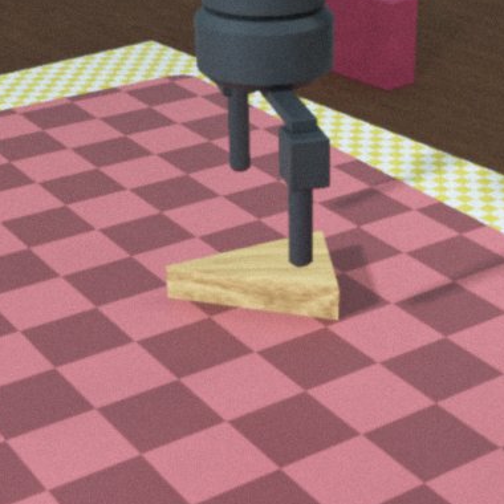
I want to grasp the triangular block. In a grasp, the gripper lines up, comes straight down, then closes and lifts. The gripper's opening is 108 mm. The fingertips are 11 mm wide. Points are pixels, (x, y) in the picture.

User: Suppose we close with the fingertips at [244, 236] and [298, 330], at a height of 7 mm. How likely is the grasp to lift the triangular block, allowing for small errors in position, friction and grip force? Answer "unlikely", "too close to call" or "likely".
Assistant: likely
